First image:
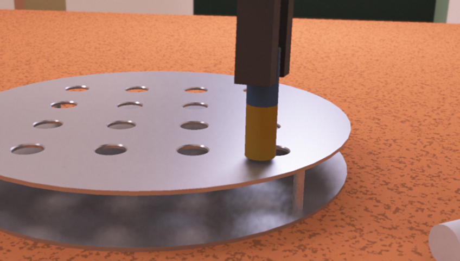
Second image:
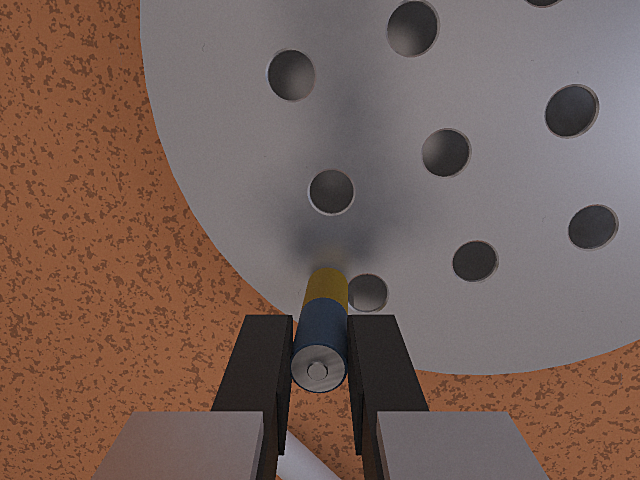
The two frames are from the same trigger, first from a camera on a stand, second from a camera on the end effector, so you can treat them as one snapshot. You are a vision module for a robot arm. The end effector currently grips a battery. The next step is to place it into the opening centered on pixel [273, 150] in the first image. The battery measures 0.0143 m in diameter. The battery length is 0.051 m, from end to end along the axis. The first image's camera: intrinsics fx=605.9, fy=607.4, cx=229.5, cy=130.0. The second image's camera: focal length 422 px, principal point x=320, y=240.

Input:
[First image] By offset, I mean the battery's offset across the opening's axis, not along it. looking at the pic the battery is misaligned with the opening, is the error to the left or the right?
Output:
to the left
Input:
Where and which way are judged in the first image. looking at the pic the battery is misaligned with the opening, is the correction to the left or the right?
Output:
to the right
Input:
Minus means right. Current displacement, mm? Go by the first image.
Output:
6 mm
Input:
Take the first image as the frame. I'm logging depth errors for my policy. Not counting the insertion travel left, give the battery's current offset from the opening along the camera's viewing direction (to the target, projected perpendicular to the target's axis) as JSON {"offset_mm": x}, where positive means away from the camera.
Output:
{"offset_mm": -13}
